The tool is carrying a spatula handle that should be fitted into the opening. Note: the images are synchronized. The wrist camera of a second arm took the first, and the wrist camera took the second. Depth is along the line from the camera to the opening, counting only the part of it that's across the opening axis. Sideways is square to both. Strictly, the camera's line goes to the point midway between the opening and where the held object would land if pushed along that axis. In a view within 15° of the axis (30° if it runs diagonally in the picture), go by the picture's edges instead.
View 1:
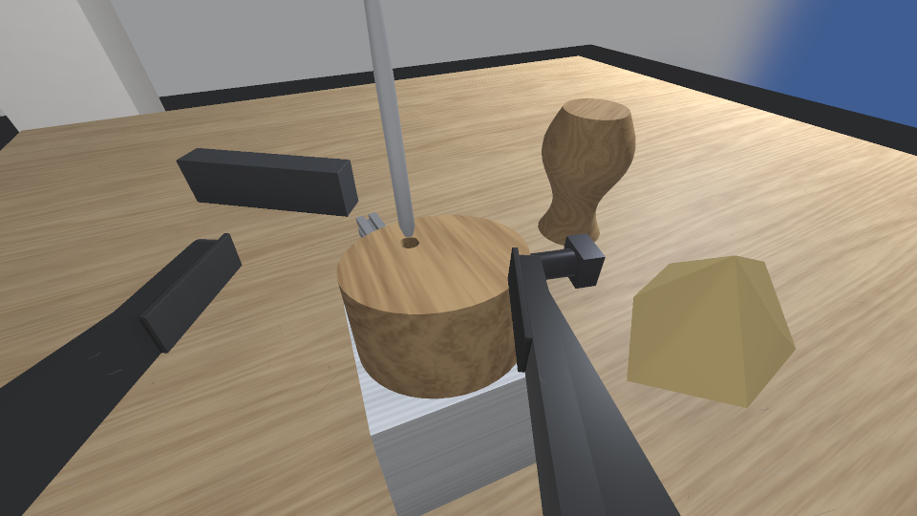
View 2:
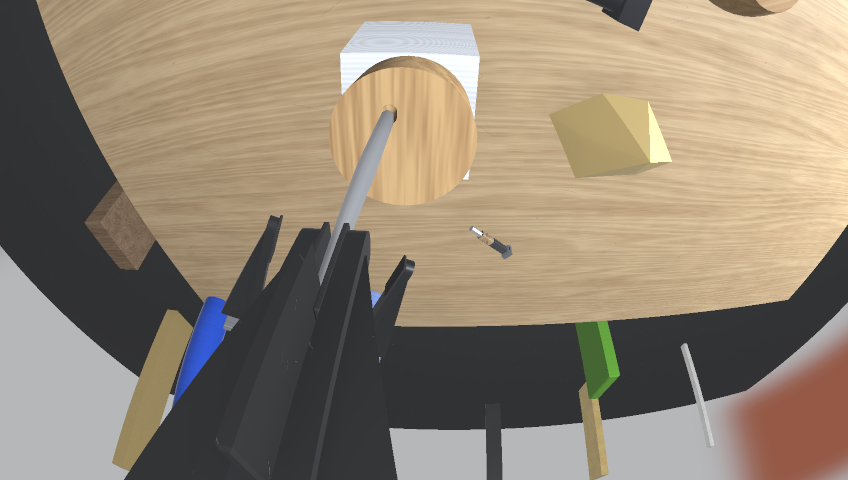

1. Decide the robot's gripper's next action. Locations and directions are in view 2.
It's lined up and straight, so slide it straight in.
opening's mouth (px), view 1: (409, 242)
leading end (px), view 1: (408, 234)
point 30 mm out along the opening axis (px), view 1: (398, 173)
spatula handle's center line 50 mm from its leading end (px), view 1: (388, 107)
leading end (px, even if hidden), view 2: (388, 116)
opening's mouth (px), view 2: (389, 114)
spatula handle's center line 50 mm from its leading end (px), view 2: (371, 157)
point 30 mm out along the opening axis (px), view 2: (380, 135)
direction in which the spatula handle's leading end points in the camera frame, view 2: [0.04, -0.59, 0.81]
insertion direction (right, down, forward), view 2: [0.04, -0.59, 0.81]
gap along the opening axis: 4.0 mm
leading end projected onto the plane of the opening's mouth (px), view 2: (389, 114)
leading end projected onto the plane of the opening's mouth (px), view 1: (409, 242)
